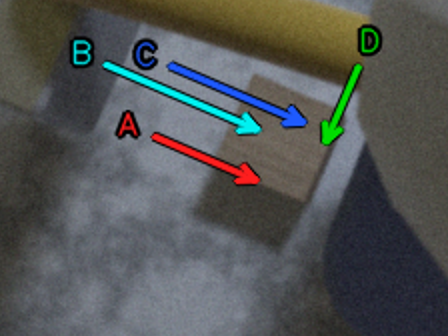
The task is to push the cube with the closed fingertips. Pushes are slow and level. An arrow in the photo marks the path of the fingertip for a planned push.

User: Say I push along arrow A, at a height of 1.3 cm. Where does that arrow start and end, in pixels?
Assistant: From (154, 136) to (255, 179)

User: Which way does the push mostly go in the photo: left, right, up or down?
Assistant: right

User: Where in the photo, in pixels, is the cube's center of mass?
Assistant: (282, 140)

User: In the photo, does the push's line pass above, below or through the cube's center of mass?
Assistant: Below it

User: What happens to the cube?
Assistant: It slides, and turns counterclockwise by about 35° (seen from above).
